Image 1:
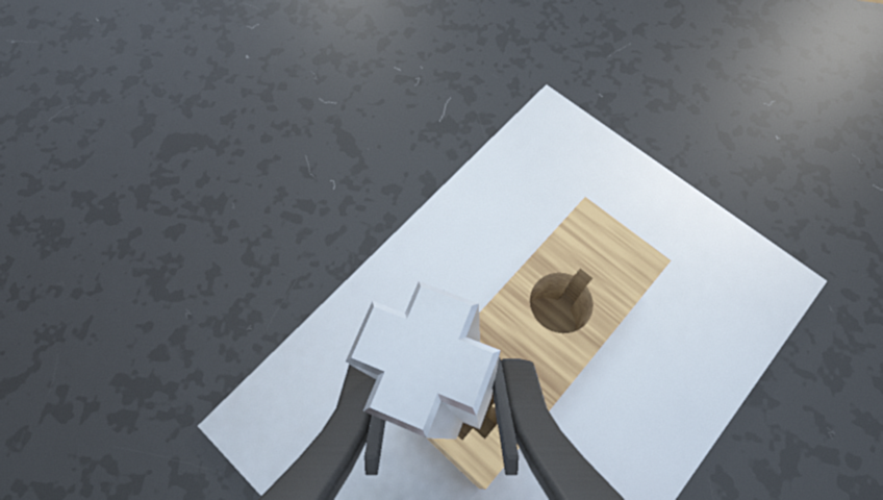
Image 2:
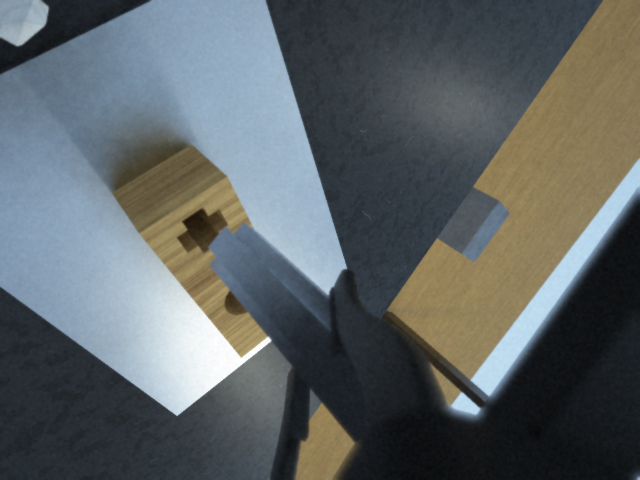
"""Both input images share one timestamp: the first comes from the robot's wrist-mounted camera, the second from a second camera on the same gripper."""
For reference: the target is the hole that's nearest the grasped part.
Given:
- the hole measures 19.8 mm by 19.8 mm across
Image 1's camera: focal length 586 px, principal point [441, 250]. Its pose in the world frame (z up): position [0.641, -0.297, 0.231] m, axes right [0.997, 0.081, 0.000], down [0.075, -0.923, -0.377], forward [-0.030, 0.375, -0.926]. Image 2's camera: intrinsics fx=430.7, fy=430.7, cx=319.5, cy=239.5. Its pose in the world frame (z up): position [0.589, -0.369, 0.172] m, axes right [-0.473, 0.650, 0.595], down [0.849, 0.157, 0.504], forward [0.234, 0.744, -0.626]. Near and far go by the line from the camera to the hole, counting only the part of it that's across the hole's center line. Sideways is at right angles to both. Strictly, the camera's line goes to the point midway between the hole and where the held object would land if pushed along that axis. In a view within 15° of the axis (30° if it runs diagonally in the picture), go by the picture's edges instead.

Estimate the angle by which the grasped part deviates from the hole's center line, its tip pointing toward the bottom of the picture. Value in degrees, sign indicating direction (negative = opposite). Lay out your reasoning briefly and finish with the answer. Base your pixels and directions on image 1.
Tip at [453, 400]
50 mm back along its center line: [442, 384]
If it were straight, that would be at [458, 366]
The difference has a component of 17.5 px toward the bottom of the picture
At about 4.85 px/mm, that's 17.5 / 4.85 = 3.6 mm
Its back end leans asin(3.6 / 50) = 4° that way, so its tip points toward the top of the picture
So: -4
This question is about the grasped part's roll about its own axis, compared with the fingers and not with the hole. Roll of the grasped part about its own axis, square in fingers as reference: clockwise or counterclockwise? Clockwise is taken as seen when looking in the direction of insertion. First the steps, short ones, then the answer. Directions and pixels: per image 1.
Across its tip, its midline runs from [442, 430] to [465, 371]
Square in the fingers, that would run from [454, 432] to [453, 368]
So it's rolled about 22° clockwise
So: Clockwise
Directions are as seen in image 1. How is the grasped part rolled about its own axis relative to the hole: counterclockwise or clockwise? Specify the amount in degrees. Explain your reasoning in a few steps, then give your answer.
Across its tip, its midline runs from [442, 430] to [465, 371]
Matched to the hole, that would run from [433, 424] to [474, 376]
So it's rolled about 20° counterclockwise
So: Counterclockwise, 20°
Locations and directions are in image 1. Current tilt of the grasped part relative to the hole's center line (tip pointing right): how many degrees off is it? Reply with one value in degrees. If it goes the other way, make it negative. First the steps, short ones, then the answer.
Tip at [453, 400]
50 mm back along its center line: [442, 384]
If it were straight, that would be at [458, 366]
The difference has a component of 16.0 px left
At about 4.81 px/mm, that's 16.0 / 4.81 = 3.3 mm
Its back end leans asin(3.3 / 50) = 4° that way, so its tip points right
So: 4
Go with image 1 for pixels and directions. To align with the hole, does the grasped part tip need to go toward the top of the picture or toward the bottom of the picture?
Up
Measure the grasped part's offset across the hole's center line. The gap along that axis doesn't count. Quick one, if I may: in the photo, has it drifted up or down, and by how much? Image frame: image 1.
Down, 1.1 mm
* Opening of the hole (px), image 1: [471, 406]
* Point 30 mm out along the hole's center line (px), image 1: [476, 392]
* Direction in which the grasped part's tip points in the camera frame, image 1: [0.07, 0.31, 0.95]
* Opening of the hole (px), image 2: [203, 231]
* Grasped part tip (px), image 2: [234, 248]
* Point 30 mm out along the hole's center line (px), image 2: [239, 272]
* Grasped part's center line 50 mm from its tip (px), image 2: [311, 328]
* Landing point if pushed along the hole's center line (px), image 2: [206, 217]
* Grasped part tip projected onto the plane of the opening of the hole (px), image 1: [452, 410]
